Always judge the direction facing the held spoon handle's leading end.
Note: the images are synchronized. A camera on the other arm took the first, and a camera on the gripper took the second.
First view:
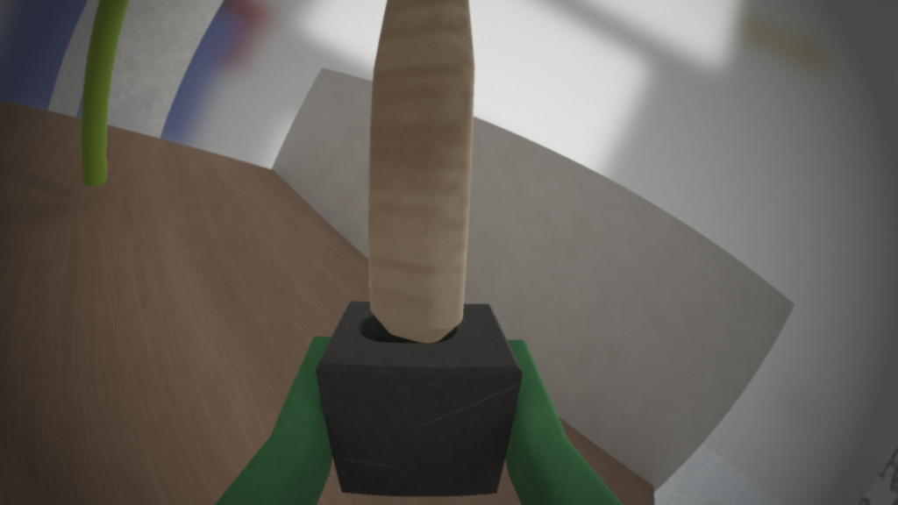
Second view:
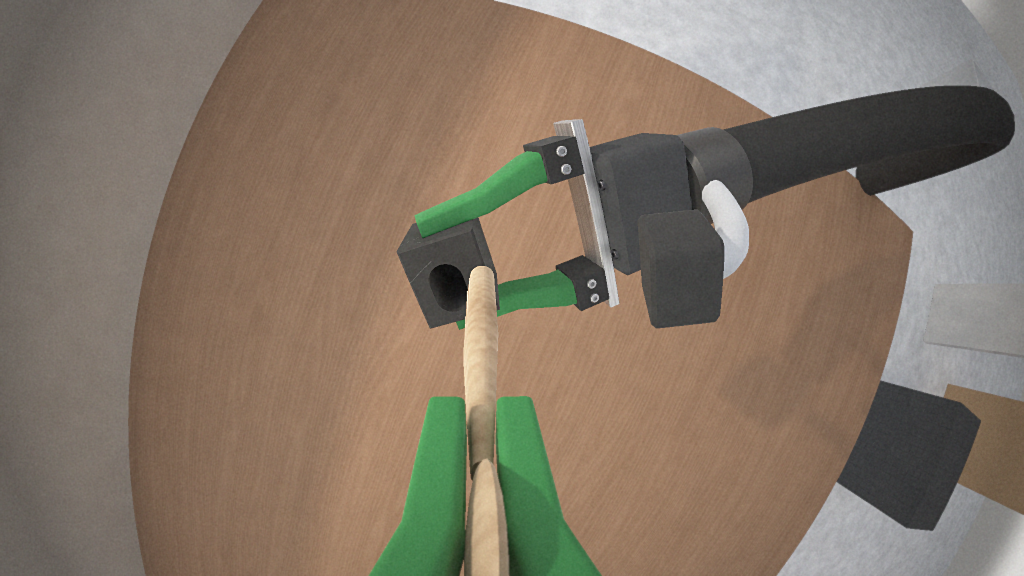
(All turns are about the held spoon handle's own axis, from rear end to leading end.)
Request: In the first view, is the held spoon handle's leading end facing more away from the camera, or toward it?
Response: away
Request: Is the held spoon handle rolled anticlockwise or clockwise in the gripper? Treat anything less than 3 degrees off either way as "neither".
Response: anticlockwise
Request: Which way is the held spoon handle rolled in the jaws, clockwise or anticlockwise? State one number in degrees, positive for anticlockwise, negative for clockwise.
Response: +9
